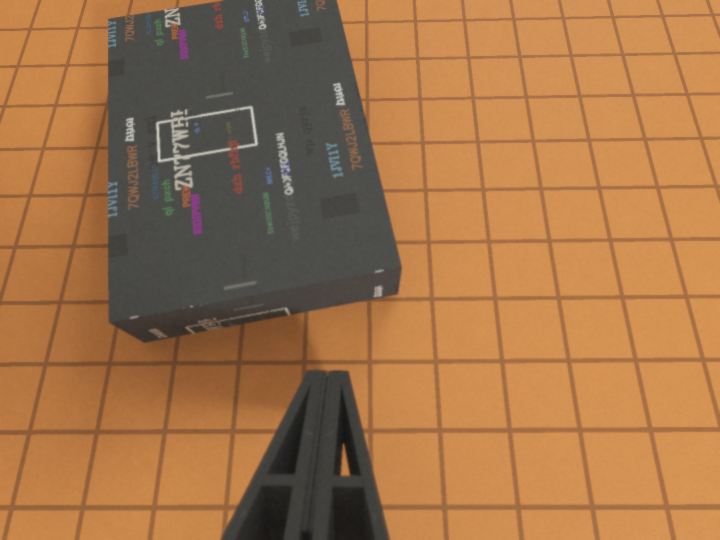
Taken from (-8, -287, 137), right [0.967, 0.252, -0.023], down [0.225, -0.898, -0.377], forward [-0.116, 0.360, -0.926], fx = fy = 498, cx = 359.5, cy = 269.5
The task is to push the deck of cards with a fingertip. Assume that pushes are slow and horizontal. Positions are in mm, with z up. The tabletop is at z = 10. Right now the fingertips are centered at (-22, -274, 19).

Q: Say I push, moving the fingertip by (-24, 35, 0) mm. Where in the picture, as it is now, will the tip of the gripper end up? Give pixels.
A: (277, 241)

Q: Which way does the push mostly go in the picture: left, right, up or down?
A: up

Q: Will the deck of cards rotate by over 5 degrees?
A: No
